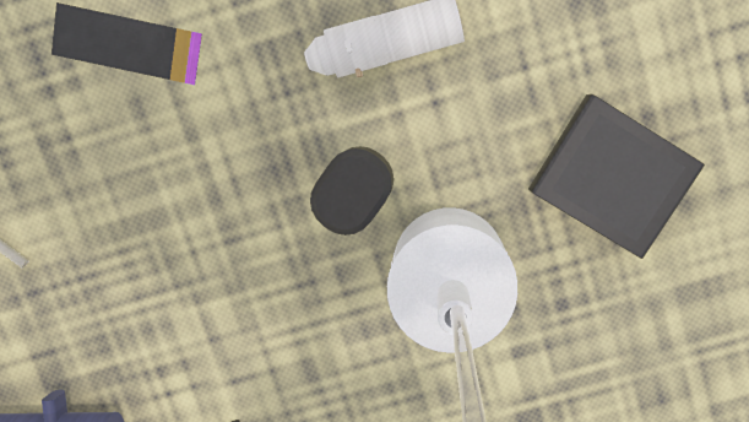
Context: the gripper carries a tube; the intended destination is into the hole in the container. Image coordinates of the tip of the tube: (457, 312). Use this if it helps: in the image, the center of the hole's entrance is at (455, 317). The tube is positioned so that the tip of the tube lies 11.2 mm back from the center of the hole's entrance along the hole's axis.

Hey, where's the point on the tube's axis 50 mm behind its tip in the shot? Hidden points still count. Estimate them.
(465, 362)

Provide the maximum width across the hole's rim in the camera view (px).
22 px

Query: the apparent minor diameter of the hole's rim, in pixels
21 px

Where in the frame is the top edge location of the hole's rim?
(455, 307)

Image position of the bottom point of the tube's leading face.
(457, 319)

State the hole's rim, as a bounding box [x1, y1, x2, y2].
[444, 307, 466, 328]

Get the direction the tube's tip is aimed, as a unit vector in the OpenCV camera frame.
[0.00, -0.22, 0.98]

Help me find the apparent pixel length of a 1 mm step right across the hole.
3.2

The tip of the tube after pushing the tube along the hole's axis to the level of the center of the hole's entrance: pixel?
(456, 303)

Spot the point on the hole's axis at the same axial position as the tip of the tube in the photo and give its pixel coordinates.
(456, 327)

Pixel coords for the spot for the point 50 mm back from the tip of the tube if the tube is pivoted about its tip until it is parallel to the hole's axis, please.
(463, 363)

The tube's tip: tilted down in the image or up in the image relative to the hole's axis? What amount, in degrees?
down, 0.4 degrees

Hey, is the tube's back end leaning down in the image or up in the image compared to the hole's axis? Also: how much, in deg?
up, 0.4 degrees

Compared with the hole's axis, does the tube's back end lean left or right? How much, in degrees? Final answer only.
right, 0.4 degrees

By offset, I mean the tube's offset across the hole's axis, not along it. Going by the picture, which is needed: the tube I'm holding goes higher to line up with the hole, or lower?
lower
